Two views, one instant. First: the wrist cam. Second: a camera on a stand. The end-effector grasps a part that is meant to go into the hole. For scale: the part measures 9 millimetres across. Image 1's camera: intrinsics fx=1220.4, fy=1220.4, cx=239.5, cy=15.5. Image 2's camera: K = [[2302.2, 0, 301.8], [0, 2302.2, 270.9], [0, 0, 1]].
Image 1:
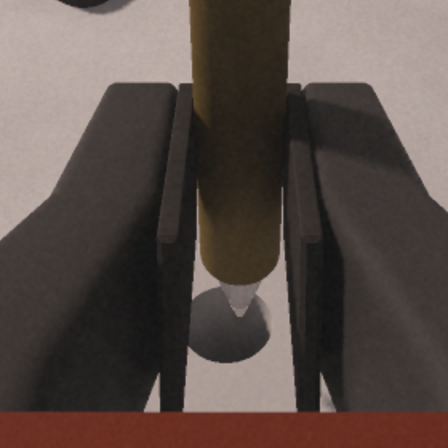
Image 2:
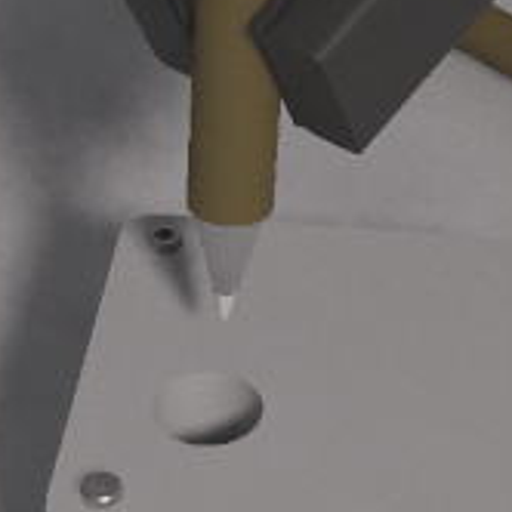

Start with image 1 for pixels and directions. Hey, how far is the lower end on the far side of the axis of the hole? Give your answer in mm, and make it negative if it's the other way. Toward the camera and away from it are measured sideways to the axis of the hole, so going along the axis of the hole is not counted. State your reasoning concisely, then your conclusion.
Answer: Image 1: lower end at x=240, y=313, hole at x=227, y=323
Image 2: lower end at x=223, y=316, hole at x=207, y=408
Let g be the gap along the axis, d the offset away from image 1's camera, and s the offset to the right in image 1
s ≈ 1.7 mm
In image 1 it looks 1.1 mm out along the axis: 0.58 g + 0.82 d - 0.01 s = 1.1
In image 2 it looks 9.7 mm out along the axis: 0.74 g - 0.51 d + 0.44 s = 9.7
Solving: g = 8.8 mm, d = -4.8 mm
Answer: -4.8
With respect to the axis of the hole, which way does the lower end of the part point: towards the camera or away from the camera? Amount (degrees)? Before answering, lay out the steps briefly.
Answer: If it were straight, the part would be seen about 36° from end-on
It's seen about 29° from end-on
Its upper end leans 36 - 29 = 7° towards the camera, so its lower end points away from the camera
Answer: 7° away
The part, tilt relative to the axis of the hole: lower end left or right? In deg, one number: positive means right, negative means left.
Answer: -1
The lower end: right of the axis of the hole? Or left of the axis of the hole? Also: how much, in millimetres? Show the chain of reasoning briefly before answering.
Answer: Lower end at x=240, y=313, hole at x=227, y=323
Gap along the axis ≈ 8.7 mm
Pushed straight in, it lands at x=241, y=355
Its miss has a component of 13.0 px right
Scale that way ≈ 7.87 px/mm
Offset = 13.0 / 7.87 = 1.7 mm
Answer: 1.7 mm right
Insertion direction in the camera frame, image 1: [0.02, 0.76, 0.65]
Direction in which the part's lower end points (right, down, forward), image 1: [0.00, 0.68, 0.73]
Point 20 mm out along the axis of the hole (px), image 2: x=204, y=261
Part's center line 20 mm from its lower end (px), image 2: x=232, y=153
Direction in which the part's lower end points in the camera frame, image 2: [-0.06, 0.83, 0.55]
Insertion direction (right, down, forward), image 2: [-0.01, 0.78, 0.63]
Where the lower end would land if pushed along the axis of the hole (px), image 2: x=224, y=378
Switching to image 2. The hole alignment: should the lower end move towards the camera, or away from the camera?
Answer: Towards
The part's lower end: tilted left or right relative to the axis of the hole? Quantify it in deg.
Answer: 3° left
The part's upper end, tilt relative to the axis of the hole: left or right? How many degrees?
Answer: 3° right
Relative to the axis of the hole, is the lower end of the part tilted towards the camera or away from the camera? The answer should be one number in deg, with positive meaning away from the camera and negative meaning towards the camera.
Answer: -5
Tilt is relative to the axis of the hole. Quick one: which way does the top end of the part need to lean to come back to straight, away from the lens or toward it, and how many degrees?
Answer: Toward the lens, 5°
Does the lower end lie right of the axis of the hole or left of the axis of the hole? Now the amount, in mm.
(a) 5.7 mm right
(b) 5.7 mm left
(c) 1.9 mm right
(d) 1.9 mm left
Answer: c
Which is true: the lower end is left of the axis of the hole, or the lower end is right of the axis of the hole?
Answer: Right
